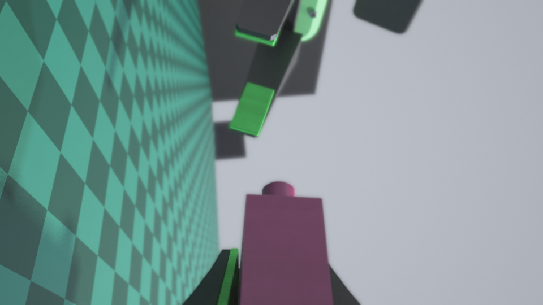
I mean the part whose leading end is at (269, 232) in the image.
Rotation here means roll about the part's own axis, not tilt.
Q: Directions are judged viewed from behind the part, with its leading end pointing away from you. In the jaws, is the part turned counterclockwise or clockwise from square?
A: clockwise
